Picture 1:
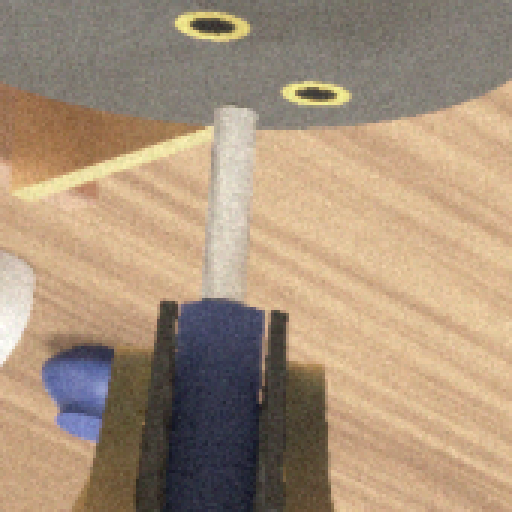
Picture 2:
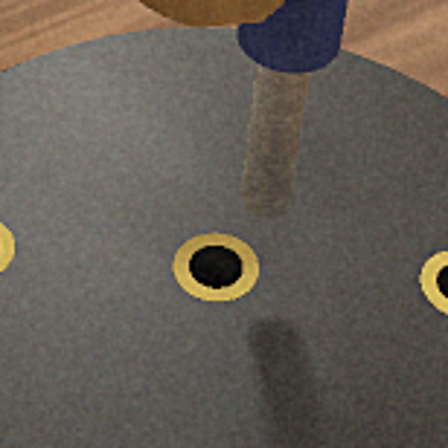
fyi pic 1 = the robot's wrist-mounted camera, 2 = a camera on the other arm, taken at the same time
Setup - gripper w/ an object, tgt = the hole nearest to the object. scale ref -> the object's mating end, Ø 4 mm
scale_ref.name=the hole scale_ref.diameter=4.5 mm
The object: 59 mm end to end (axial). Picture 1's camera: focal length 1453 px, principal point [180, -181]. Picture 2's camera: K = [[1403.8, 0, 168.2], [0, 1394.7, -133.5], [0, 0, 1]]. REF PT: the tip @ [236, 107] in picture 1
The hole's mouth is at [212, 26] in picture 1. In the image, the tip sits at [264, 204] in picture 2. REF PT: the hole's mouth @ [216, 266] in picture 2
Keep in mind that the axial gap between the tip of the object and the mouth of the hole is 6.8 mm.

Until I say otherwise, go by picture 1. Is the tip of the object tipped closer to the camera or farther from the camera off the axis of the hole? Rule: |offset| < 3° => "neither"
neither

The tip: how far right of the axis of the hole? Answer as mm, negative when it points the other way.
2.8

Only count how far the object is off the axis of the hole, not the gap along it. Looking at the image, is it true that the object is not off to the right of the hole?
No

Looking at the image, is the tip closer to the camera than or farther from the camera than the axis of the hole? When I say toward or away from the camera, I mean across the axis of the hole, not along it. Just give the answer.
Farther
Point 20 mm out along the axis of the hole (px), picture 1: [193, 242]
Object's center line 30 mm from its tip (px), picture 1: [212, 458]
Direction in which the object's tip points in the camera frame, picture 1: [0.08, -0.89, 0.45]
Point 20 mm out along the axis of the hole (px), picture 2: [226, 88]
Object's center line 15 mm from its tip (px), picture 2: [284, 67]
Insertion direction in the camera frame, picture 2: [-0.02, 0.83, 0.56]
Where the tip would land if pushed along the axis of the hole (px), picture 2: [259, 260]
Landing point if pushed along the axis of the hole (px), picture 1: [241, 37]

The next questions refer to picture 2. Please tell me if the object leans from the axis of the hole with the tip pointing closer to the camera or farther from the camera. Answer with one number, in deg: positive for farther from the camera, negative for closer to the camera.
1

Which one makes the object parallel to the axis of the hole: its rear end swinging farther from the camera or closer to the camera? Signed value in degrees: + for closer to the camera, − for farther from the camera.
-1
